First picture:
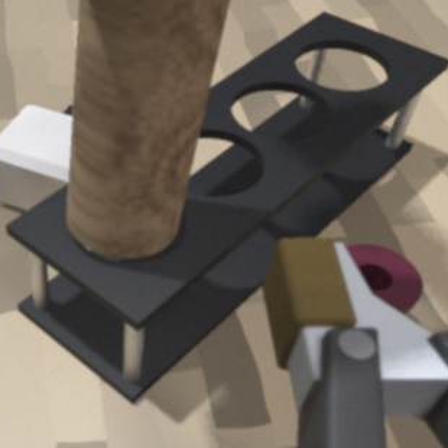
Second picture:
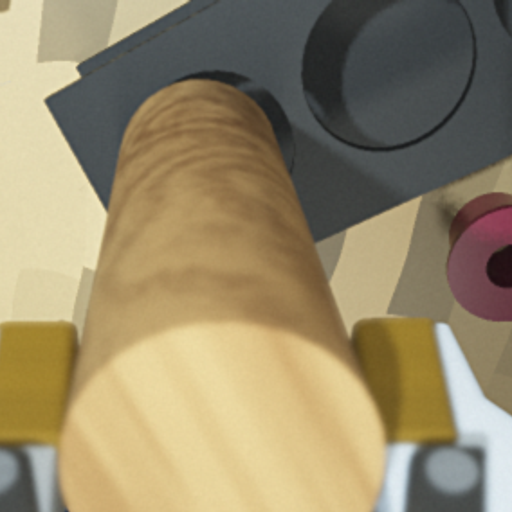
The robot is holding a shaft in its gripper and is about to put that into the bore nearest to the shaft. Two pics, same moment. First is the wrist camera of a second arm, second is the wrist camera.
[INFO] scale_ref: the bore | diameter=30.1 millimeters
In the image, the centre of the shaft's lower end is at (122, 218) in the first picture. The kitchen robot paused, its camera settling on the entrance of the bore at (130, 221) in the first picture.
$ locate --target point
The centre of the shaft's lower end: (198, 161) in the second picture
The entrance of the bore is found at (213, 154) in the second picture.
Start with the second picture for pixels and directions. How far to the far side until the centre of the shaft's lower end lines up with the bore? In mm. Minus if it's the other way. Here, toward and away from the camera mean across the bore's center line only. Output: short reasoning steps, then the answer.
The second picture: tip at (198, 161), bore at (213, 154)
The first picture: tip at (122, 218), bore at (130, 221)
Let g be the gap along the axis, d the offset away from the second picture's camera, and s the offset to the right in the second picture
s ≈ -2.4 mm
In the second picture it looks 1.9 mm out along the axis: 0.26 g + 0.97 d + 0.02 s = 1.9
In the first picture it looks 0.7 mm out along the axis: 0.72 g - 0.68 d + 0.11 s = 0.7
Solving: g = 2.6 mm, d = 1.3 mm
Final answer: -1.3
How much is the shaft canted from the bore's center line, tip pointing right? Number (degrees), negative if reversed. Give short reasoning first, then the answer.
Tip at (198, 161)
50 mm back along its center line: (205, 254)
If it were straight, that would be at (173, 256)
The difference has a component of 30.0 px right
At about 7.05 px/mm, that's 30.0 / 7.05 = 4.3 mm
Its back end leans asin(4.3 / 50) = 5° that way, so its tip points left
Final answer: -5
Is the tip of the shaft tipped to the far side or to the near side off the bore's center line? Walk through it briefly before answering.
Tip at (198, 161)
50 mm back along its center line: (205, 254)
If it were straight, that would be at (173, 256)
The difference has a component of 9.2 px to the near side
At about 6.69 px/mm, that's 9.2 / 6.69 = 1.4 mm
Its back end leans asin(1.4 / 50) = 2° that way, so its tip points to the far side
Final answer: far side
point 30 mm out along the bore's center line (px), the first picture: (135, 126)
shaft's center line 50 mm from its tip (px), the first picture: (148, 34)
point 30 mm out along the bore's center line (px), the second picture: (203, 202)
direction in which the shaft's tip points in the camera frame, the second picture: [0.03, -0.50, 0.86]
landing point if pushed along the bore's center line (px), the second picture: (199, 157)
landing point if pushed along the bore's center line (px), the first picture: (121, 225)
